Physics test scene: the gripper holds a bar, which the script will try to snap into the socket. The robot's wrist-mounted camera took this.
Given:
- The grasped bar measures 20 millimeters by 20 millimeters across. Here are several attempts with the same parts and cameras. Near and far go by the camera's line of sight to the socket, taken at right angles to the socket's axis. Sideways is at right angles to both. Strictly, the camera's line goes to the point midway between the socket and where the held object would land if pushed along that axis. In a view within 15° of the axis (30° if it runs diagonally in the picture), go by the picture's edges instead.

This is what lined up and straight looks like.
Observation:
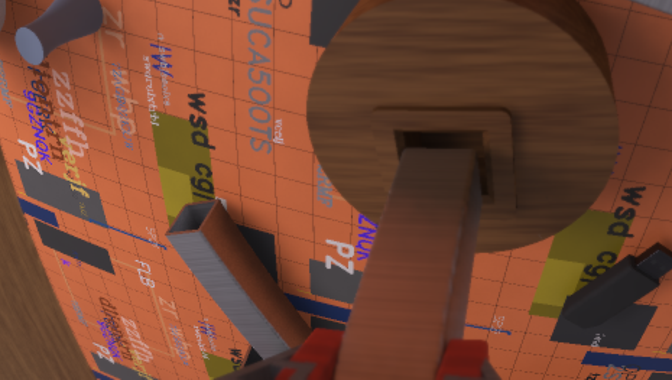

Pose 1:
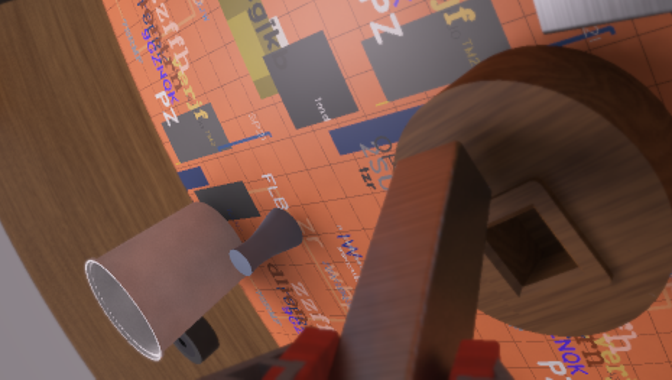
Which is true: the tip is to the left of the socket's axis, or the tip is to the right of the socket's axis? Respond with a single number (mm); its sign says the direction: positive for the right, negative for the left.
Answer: -30.7

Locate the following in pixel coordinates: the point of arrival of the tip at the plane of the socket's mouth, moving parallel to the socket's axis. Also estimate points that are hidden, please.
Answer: [455, 167]

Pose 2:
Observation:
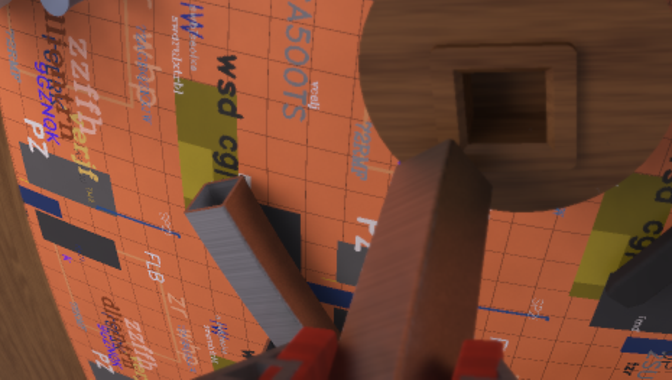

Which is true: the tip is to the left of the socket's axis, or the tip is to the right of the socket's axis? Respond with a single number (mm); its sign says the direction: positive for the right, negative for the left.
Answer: -13.4

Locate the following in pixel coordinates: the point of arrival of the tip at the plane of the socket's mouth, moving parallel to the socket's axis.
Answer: [447, 164]

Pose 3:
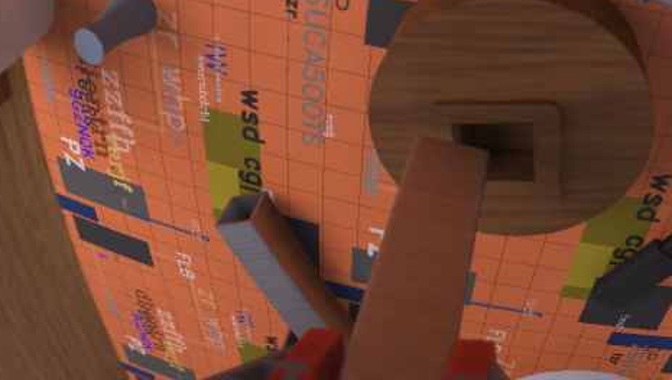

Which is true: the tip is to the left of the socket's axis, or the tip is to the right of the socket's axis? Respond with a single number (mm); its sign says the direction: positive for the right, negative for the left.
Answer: -13.3

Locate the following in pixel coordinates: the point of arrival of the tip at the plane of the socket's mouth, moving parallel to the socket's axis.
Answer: [457, 127]

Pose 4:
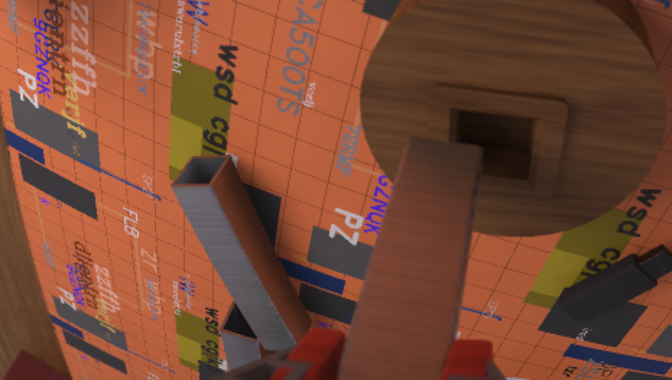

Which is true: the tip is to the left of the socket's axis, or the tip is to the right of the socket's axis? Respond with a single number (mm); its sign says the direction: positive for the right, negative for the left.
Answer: -12.4

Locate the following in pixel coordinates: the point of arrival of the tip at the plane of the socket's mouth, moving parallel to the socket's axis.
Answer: [450, 144]
